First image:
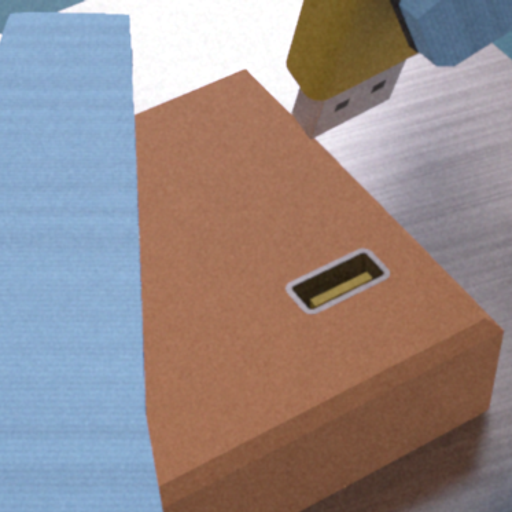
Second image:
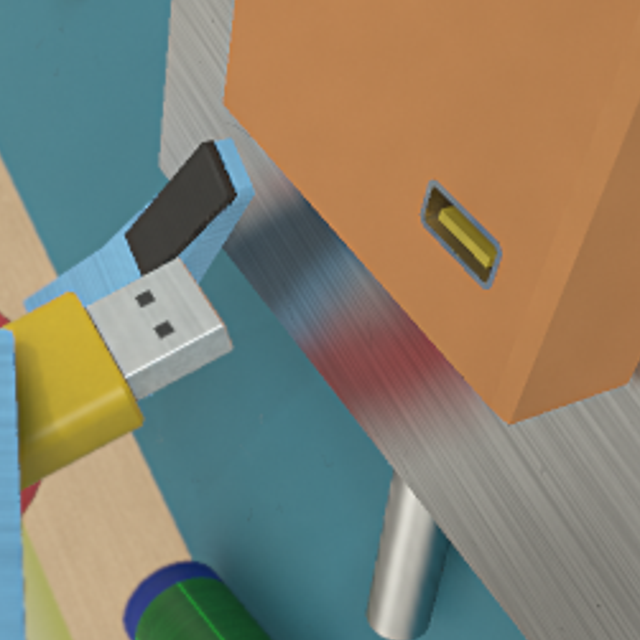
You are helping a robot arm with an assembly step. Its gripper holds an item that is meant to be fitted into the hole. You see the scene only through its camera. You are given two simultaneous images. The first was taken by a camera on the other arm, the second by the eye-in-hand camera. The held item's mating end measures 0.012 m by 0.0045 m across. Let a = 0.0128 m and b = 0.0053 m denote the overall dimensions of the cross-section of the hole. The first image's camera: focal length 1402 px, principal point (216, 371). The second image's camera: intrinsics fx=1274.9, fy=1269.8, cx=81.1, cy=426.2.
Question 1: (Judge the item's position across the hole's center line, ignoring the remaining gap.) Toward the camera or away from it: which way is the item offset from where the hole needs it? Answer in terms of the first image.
Toward
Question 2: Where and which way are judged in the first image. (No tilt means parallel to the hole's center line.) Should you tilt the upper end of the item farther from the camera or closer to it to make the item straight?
farther
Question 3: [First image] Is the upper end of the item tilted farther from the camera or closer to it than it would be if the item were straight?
closer
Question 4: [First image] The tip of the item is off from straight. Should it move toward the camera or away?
toward
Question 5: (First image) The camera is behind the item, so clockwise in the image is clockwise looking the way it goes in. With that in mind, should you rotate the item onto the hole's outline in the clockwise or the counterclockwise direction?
Rotate it in the clockwise direction.
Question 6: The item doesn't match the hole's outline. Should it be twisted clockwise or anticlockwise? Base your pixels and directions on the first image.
clockwise
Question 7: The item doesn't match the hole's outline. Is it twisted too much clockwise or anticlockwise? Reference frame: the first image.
anticlockwise
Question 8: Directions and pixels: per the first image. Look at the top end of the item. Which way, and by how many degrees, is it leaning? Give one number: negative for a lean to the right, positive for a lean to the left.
-10°
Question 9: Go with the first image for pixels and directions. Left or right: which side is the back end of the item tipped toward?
Right
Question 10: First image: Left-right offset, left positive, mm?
0.7 mm
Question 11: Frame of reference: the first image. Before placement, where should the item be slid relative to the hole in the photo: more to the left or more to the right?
It should be slid more to the right.
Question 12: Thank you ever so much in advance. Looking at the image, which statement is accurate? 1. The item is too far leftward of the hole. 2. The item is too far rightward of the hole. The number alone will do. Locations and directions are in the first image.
1
